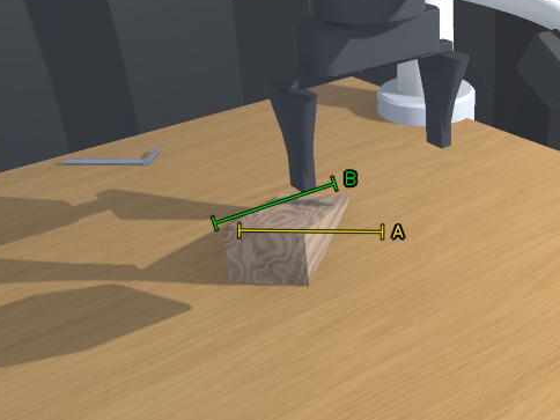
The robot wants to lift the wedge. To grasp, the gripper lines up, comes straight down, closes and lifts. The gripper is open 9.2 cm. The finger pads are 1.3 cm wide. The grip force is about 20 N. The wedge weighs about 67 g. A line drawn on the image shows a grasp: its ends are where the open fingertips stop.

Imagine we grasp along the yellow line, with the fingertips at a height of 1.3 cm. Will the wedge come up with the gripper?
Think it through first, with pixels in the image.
Open fingertips: [239, 230] and [382, 231]
Way in: clear.
The fingers overlap it by 1.3 cm from their tips.
Width at the pads: 4.8 cm
Once gripped, the pads press on it head-on.
Weight: about 67 g
Center of mass: [286, 232], 0.1 cm horizontally from the middle of where it's gripped
The pads can hold that.
Answer: Yes.
